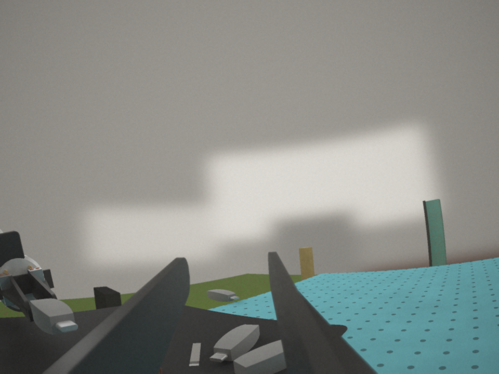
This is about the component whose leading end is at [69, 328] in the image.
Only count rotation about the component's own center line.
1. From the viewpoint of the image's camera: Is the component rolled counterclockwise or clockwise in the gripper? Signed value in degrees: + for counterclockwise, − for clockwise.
-7

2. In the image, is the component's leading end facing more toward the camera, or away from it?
Toward
